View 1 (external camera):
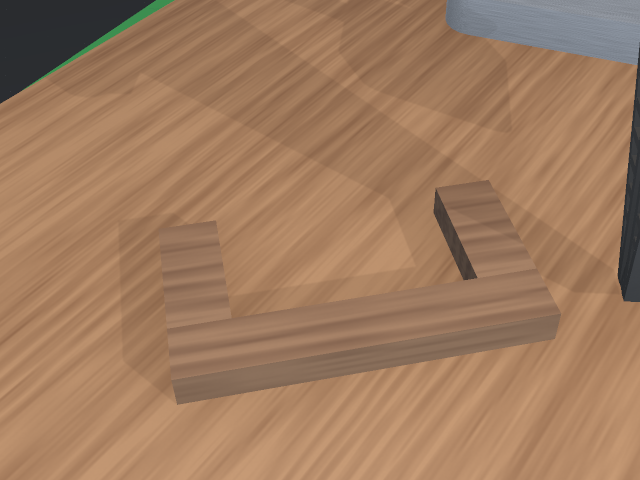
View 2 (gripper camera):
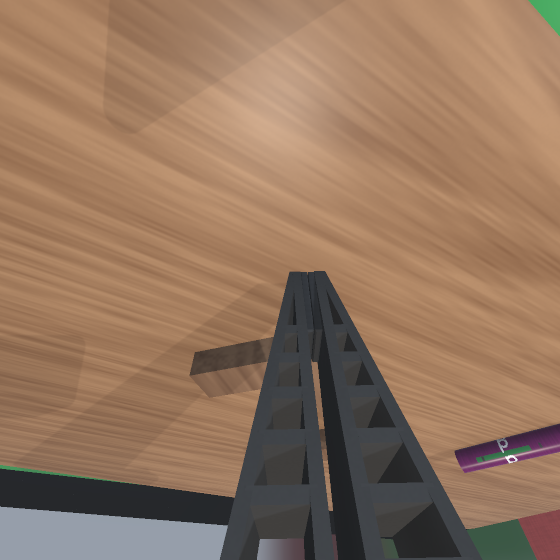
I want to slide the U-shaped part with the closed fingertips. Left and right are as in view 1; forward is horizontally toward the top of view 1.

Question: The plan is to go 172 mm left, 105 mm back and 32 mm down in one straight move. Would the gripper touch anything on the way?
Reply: Yes
